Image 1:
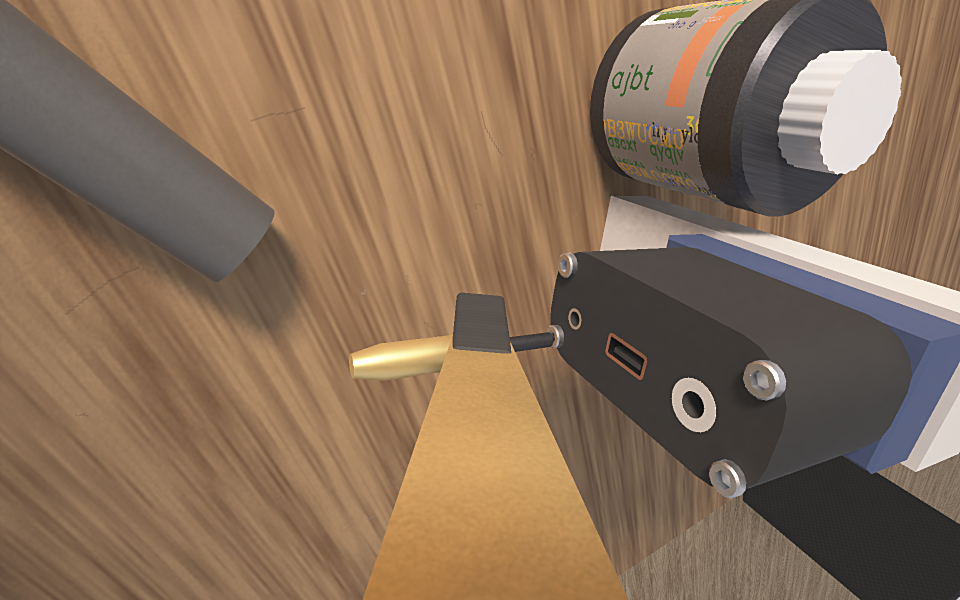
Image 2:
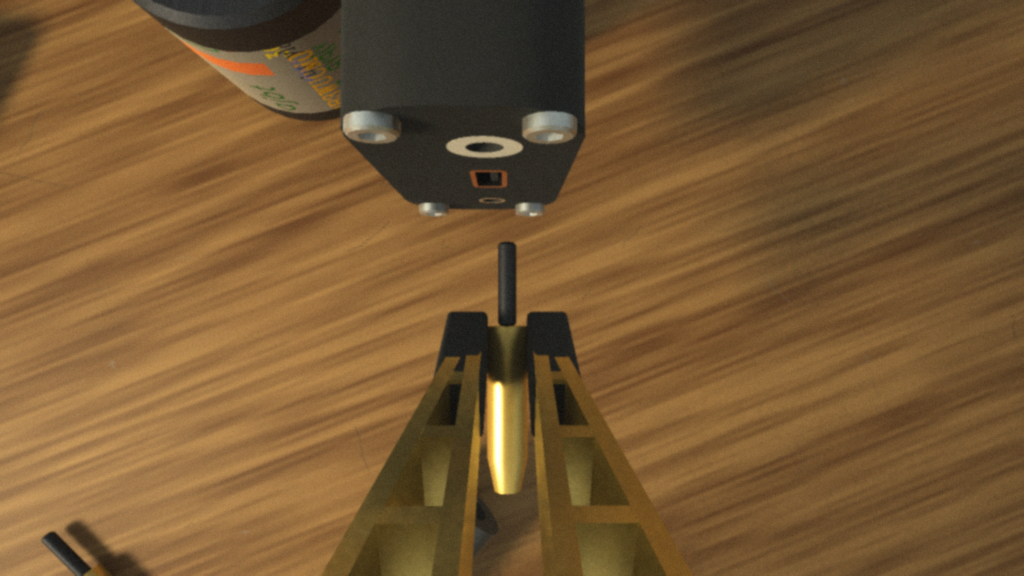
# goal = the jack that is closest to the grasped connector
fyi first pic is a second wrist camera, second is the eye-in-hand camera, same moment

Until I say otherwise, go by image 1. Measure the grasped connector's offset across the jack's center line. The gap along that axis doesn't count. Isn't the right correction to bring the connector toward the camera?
No
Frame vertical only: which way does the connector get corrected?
Toward the top
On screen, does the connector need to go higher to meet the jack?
Yes
